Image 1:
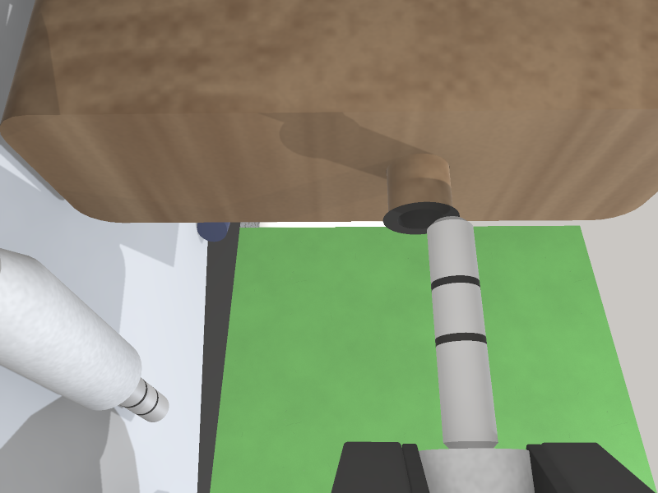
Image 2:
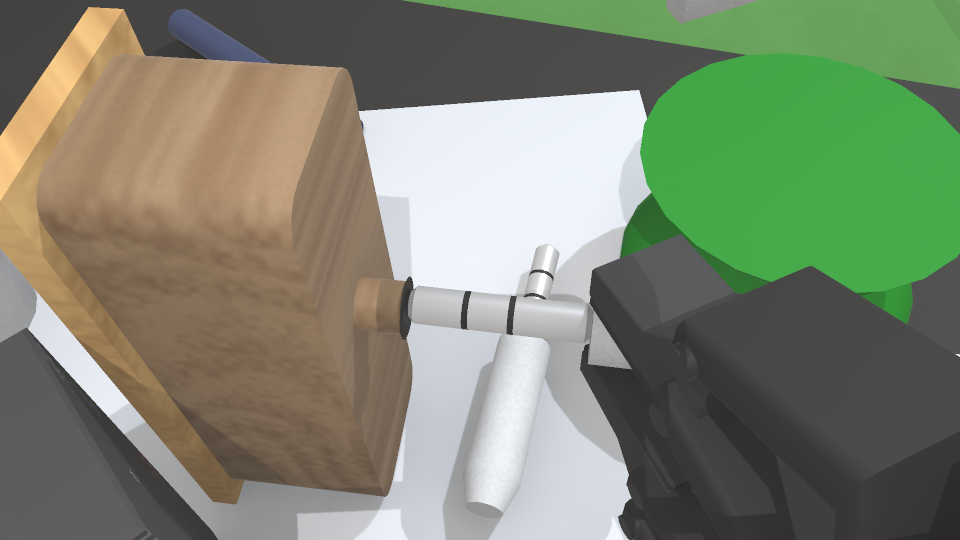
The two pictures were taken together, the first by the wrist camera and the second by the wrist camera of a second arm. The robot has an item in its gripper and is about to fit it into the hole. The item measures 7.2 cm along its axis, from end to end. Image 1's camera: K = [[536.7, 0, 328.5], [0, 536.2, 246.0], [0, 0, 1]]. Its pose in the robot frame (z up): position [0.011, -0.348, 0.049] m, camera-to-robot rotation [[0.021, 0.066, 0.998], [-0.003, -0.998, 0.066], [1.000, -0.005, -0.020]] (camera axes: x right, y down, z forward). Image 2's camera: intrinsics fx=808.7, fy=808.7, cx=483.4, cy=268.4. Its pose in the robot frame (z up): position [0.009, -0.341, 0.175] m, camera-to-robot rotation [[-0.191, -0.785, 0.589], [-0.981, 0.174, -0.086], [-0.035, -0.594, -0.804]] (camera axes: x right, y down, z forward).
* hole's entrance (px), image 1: (420, 219)
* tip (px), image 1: (449, 223)
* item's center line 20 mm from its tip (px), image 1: (463, 366)
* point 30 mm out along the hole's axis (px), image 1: (435, 439)
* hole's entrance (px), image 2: (406, 308)
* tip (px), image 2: (410, 303)
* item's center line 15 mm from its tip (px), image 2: (500, 313)
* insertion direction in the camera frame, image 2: [-0.99, -0.09, 0.11]
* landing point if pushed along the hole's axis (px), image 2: (402, 303)
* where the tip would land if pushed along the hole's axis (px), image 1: (448, 214)
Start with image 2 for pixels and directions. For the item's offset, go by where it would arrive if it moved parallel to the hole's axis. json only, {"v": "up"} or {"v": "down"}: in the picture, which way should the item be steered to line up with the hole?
{"v": "down"}
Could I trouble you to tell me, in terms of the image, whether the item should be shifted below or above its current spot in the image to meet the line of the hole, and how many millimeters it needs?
Below, 0.8 mm
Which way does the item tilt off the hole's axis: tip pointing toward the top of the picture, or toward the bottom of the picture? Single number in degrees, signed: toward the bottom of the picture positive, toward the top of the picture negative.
-1
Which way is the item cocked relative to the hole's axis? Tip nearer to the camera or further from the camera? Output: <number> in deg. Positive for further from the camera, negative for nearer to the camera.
1
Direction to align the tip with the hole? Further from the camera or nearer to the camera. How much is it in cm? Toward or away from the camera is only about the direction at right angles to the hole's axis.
0.39 cm further
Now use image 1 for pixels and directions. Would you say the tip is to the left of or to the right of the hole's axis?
right
